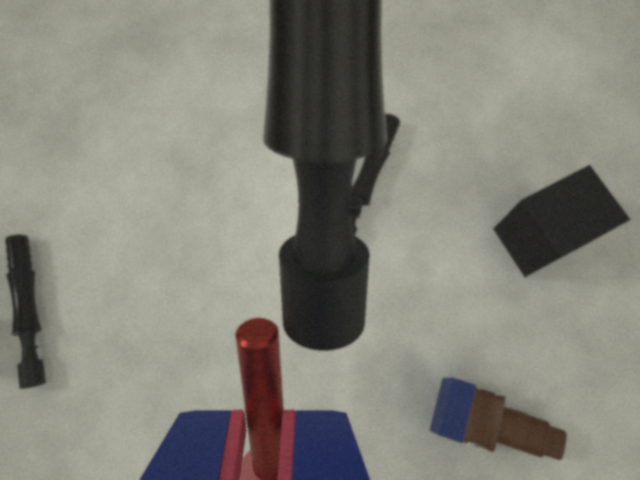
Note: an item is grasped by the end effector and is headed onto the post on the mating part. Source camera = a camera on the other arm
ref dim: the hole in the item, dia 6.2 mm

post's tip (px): (256, 330)
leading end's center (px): (323, 322)
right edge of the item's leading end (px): (364, 319)
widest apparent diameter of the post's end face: 37 px
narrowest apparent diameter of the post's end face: 25 px
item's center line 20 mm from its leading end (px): (324, 192)
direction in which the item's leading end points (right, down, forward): [0.00, 0.83, 0.55]
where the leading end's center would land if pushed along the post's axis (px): (323, 328)
